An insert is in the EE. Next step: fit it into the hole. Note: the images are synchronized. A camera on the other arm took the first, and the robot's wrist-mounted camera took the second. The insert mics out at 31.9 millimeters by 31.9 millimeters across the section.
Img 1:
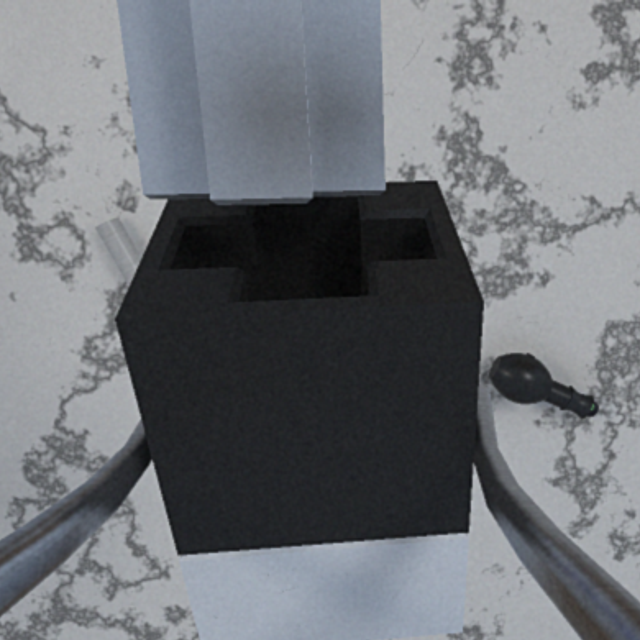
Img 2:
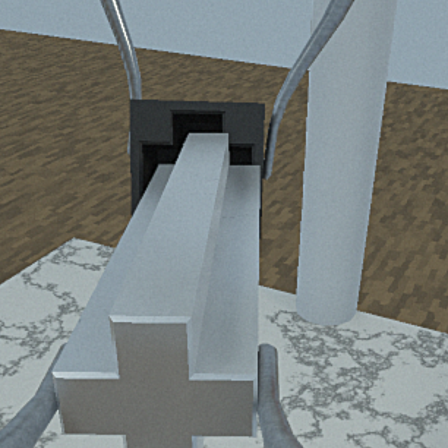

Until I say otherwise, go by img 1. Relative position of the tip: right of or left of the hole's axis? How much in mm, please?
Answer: 4 mm left
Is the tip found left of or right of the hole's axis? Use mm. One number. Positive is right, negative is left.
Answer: -4
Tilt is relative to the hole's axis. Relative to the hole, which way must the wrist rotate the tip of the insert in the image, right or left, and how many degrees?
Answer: Right, 2 degrees
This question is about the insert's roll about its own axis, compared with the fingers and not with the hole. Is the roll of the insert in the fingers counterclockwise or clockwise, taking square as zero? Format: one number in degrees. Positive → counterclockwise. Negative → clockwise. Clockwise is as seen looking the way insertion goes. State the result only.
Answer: 0
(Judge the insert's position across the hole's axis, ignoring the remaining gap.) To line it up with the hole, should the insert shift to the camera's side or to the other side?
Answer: the camera's side
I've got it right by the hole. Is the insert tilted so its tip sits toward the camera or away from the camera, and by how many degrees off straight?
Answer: Tip toward the camera, 15°
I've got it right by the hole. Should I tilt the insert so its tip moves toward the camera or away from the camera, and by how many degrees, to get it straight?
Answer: Tip away from the camera, 15°
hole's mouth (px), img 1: x=305, y=236
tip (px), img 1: x=269, y=194
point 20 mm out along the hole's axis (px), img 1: x=292, y=87
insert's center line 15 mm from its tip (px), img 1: x=260, y=78
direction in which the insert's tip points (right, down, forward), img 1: [0.01, 0.94, 0.35]
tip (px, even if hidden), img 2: x=210, y=183
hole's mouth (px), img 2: x=196, y=171
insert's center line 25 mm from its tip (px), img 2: x=204, y=207
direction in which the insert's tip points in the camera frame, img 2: [0.01, -0.50, 0.87]
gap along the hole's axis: 5 mm
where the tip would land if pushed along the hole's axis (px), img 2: x=211, y=183
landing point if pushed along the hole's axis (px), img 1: x=273, y=227
